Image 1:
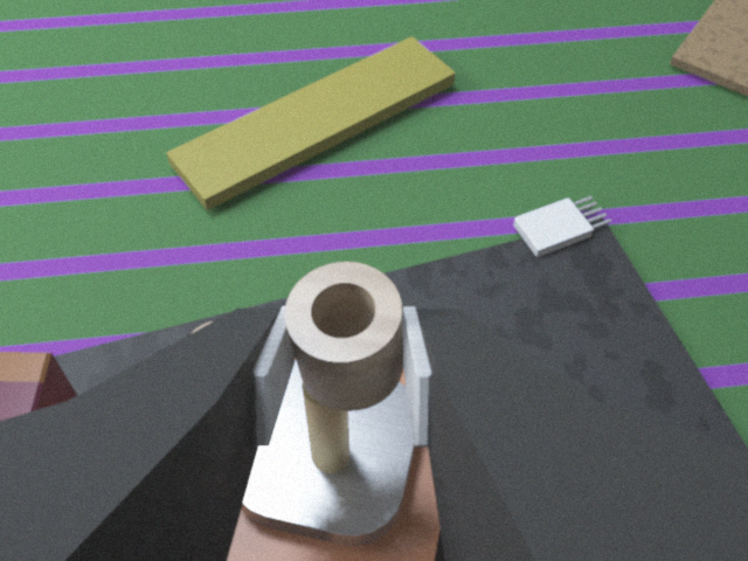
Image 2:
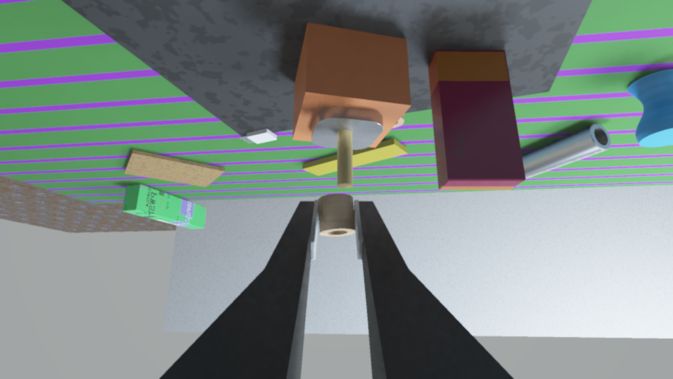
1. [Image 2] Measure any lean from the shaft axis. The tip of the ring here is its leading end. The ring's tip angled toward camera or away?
away

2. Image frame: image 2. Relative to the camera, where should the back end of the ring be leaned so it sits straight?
Away from the camera

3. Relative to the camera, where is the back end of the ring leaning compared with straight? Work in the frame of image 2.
Toward the camera

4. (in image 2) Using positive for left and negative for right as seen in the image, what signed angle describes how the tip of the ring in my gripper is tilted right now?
3°

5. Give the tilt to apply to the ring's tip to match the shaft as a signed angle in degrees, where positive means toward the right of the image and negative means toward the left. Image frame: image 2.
+3°

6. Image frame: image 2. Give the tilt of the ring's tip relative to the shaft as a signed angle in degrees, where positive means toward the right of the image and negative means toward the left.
-3°

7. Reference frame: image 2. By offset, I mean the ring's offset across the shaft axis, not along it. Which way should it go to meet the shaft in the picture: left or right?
Right
